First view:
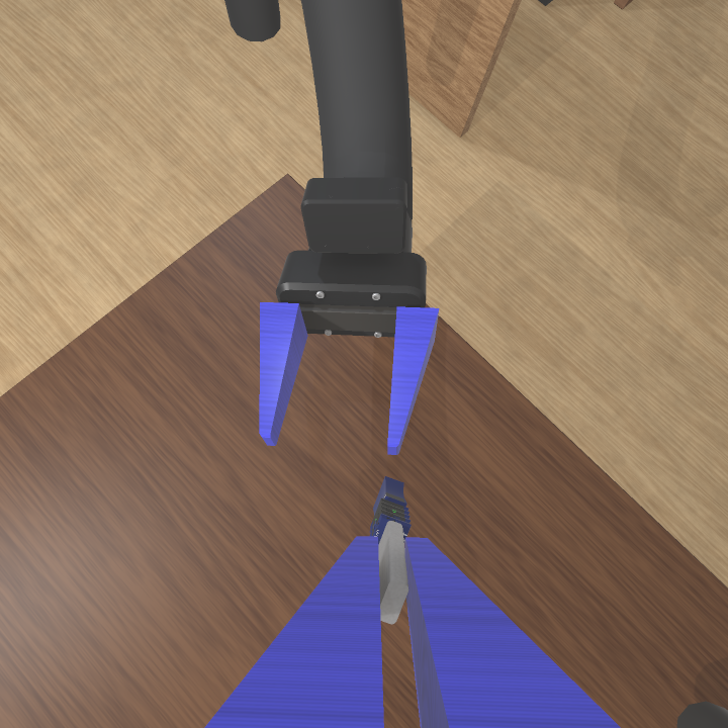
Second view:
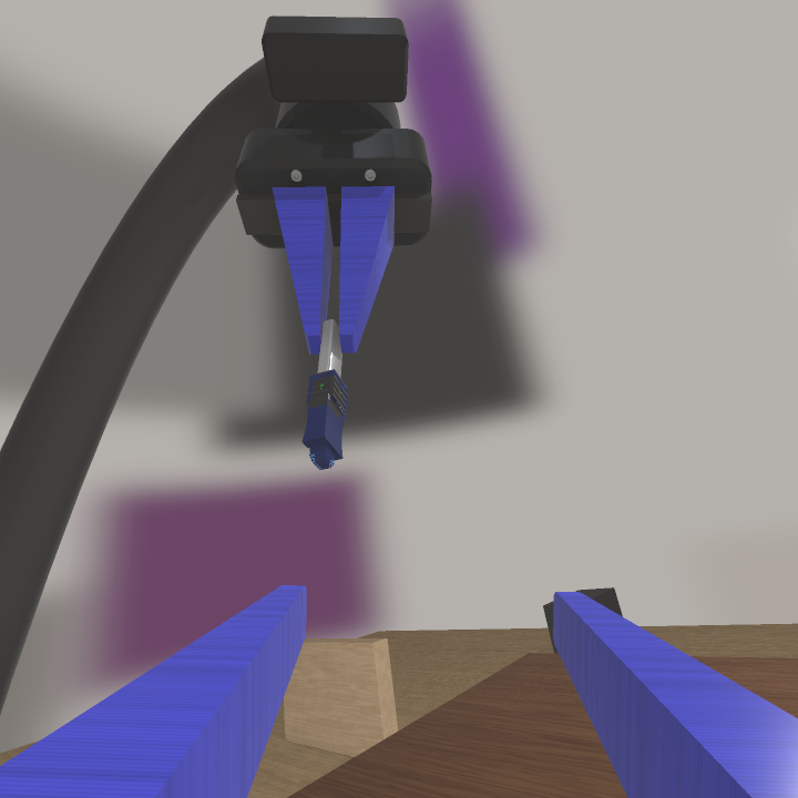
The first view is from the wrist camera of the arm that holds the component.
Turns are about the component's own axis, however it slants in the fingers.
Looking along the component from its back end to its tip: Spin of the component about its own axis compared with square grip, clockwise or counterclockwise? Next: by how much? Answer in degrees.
clockwise, 19°
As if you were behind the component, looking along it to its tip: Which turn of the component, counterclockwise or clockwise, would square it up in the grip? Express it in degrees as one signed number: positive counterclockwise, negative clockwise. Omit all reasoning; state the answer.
19
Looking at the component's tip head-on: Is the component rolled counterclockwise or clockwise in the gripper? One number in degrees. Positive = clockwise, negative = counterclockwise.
-19
